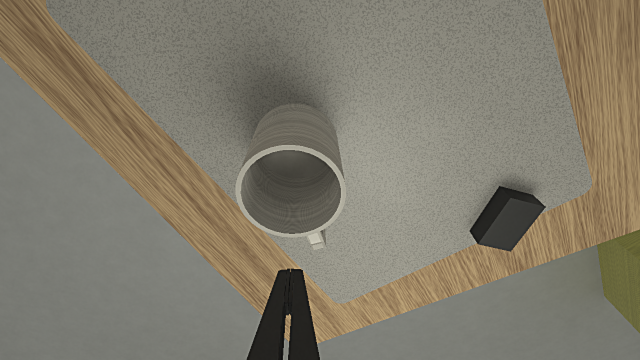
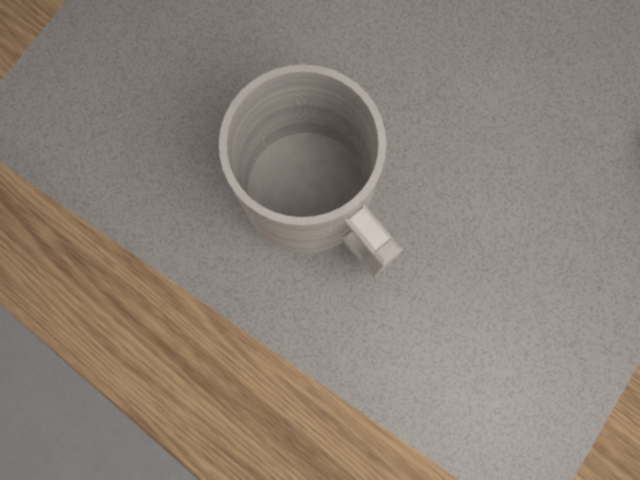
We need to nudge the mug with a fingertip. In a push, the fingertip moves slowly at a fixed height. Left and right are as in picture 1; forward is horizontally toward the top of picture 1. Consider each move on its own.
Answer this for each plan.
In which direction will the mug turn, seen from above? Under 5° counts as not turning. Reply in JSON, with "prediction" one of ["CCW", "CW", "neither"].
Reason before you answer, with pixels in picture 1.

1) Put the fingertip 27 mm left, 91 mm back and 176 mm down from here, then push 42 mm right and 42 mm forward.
Center of mass: (296, 168)
Path: (276, 202) to (320, 163)
Looking along the push, its line passes 18 mm right of the center of mass.
Pushing on the right turns it counterclockwise.
Answer: {"prediction": "CCW"}

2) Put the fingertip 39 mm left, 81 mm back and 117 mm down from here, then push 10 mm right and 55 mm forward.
Center of mass: (296, 168)
Path: (254, 235) to (260, 173)
Looking along the push, its line passes 26 mm left of the center of mass.
Pushing on the left turns it clockwise.
Answer: {"prediction": "CW"}
